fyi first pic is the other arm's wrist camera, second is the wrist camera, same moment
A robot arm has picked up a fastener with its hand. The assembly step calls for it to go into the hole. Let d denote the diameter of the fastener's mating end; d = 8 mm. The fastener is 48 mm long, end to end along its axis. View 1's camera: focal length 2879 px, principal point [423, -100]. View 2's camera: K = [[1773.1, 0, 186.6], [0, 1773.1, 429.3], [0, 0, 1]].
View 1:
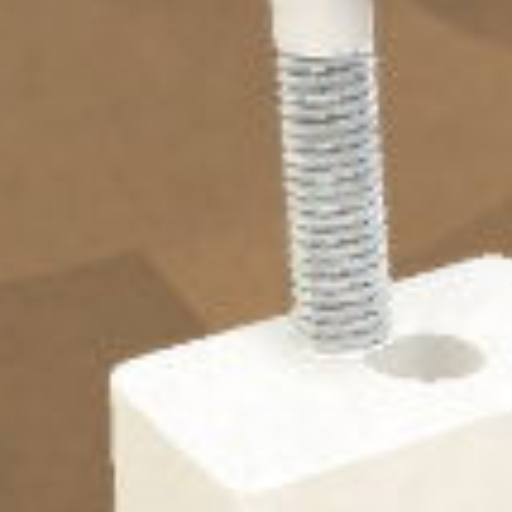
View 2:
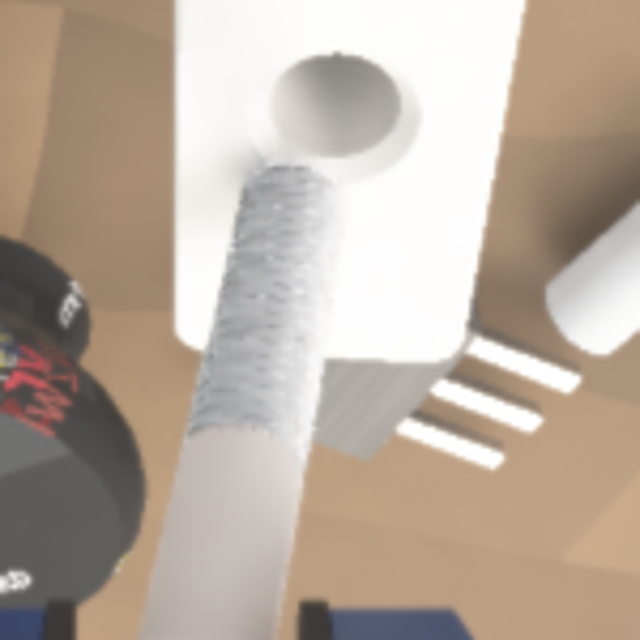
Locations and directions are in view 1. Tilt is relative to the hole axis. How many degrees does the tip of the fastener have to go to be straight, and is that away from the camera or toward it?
5.1°, away from the camera

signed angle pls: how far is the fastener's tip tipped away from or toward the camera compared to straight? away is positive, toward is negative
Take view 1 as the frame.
-5.1°

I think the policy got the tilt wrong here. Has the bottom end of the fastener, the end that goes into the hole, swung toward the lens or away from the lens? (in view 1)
toward

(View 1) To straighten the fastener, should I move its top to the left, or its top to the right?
Top to the right

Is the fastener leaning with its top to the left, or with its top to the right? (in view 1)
Top to the left

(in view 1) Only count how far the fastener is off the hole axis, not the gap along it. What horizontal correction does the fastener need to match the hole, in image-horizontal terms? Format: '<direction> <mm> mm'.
right 6.6 mm

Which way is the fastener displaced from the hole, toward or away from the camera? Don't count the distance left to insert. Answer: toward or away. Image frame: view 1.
toward
